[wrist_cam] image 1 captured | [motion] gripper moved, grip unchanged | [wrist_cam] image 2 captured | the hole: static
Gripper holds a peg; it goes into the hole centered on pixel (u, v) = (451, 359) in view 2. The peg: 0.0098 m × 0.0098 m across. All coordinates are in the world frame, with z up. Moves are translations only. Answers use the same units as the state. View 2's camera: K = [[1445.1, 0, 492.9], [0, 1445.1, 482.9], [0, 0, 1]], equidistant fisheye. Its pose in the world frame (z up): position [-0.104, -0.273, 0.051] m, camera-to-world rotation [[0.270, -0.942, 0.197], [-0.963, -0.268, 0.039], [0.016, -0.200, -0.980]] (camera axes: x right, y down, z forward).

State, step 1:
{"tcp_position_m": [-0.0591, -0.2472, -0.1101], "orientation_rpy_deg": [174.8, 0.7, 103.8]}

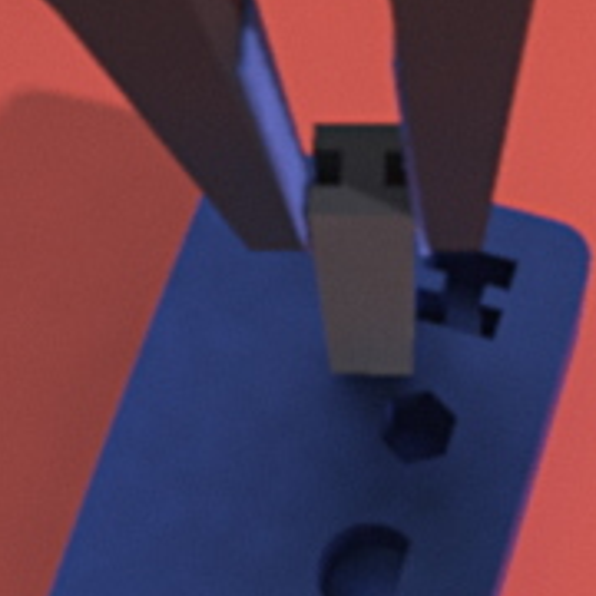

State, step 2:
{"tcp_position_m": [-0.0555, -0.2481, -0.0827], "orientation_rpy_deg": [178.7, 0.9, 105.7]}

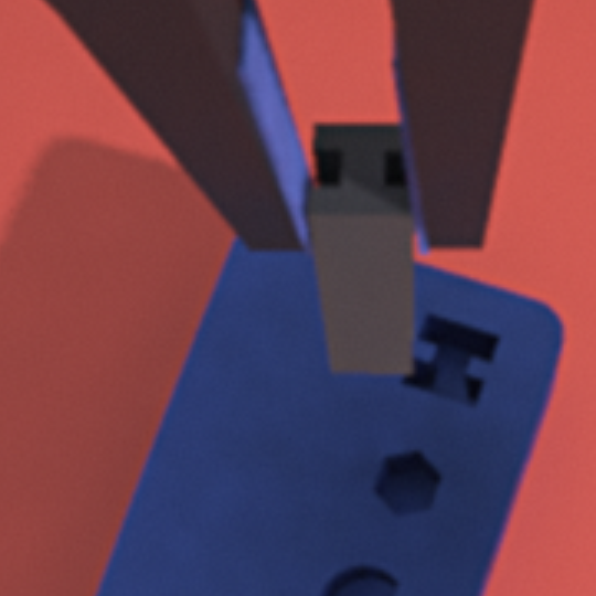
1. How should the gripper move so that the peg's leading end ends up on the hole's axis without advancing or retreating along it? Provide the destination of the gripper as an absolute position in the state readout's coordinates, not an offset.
[-0.0481, -0.2555, -0.0827]

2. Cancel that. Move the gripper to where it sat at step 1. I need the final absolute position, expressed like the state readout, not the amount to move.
[-0.0591, -0.2472, -0.1101]

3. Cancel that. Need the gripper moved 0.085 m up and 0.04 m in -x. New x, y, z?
[-0.0955, -0.2481, 0.0023]
